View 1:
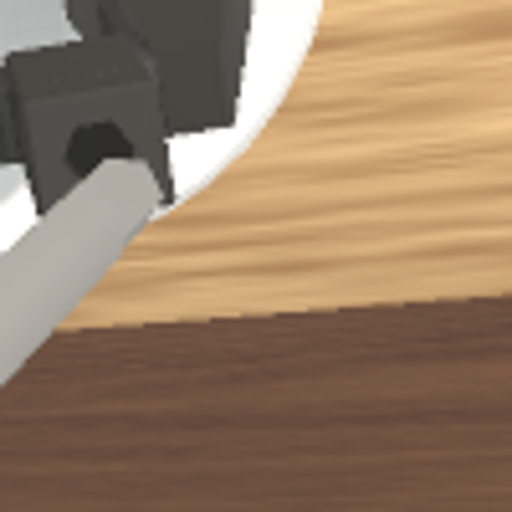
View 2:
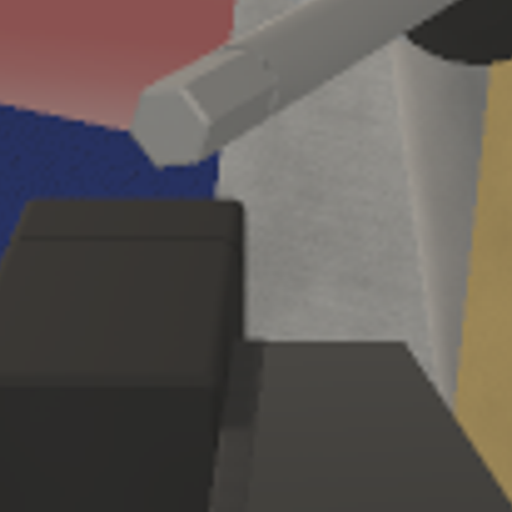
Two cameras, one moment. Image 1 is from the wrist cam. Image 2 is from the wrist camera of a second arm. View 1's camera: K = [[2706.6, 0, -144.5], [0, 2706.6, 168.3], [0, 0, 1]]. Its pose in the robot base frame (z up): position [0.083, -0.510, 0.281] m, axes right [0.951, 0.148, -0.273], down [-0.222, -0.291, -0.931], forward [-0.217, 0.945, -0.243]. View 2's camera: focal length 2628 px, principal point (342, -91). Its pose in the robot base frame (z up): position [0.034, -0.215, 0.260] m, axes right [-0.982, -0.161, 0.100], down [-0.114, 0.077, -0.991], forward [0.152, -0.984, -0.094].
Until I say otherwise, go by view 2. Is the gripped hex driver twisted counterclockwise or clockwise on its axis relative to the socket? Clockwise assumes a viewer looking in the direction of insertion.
clockwise
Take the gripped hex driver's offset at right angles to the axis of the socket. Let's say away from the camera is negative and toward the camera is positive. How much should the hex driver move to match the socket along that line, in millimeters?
-1.9 mm
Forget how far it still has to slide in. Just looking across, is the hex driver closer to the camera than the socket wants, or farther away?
closer
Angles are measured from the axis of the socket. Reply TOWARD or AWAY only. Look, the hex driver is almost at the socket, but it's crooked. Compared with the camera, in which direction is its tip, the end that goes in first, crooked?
AWAY
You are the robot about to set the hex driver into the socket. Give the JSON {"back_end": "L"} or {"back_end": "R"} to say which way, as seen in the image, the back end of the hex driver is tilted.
{"back_end": "R"}
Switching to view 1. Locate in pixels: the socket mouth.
(98, 155)
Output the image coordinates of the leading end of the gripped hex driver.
(126, 192)
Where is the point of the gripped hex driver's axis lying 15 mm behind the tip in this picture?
(63, 256)
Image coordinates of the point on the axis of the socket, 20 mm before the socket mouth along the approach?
(125, 214)
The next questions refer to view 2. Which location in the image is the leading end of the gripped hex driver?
(167, 127)
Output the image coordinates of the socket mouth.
(136, 296)
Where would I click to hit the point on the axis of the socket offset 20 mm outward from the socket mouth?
(165, 179)
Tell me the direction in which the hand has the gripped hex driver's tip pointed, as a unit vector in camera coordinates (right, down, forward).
[-0.33, 0.15, -0.93]
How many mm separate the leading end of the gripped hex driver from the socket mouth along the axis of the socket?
22.9 mm
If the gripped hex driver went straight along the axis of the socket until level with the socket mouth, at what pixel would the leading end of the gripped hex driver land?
(133, 252)
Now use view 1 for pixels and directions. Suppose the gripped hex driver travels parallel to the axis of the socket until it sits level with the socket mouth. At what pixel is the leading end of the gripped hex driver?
(95, 127)
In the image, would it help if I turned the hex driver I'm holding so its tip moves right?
No
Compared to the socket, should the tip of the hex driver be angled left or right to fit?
Left.
